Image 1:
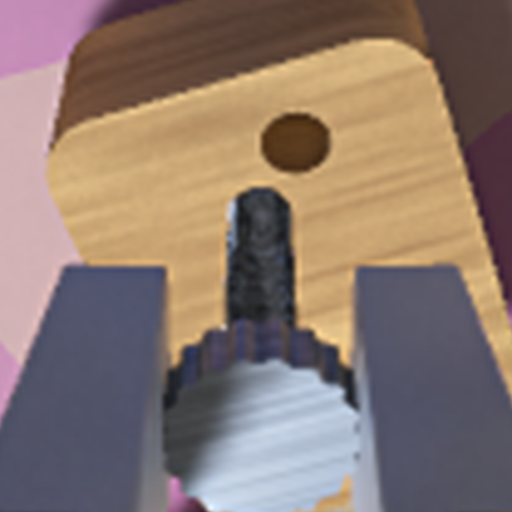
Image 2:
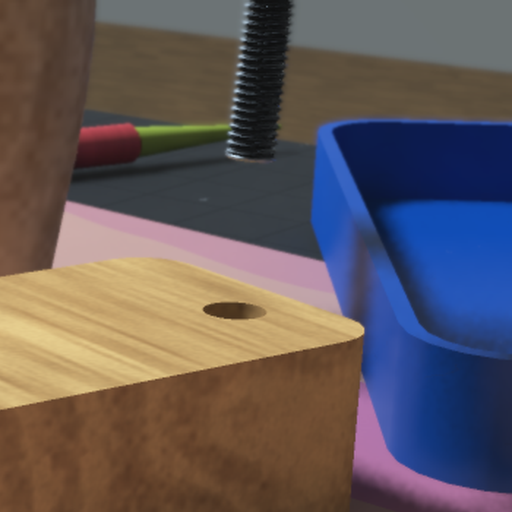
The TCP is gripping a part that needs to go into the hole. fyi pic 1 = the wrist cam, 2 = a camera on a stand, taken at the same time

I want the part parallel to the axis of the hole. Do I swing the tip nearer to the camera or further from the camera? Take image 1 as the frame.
nearer
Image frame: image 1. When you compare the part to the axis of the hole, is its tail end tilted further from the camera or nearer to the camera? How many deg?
nearer, 5°
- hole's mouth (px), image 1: (295, 143)
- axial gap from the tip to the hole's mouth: 17 mm
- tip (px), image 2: (250, 158)
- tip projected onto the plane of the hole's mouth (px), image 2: (241, 300)
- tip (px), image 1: (260, 213)
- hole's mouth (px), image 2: (234, 310)
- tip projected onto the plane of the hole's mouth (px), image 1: (256, 122)
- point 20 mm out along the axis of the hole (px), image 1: (306, 254)
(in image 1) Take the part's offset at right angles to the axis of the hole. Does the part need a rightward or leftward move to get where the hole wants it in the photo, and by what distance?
Rightward, 4 mm
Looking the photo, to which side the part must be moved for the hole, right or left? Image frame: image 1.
Right
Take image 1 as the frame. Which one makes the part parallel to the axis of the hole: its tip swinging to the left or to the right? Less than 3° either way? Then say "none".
none
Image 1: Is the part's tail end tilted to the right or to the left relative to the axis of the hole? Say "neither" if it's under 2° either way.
neither
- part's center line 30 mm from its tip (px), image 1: (260, 406)
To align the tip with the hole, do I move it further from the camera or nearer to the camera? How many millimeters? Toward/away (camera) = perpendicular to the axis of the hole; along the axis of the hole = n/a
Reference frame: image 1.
further, 3 mm
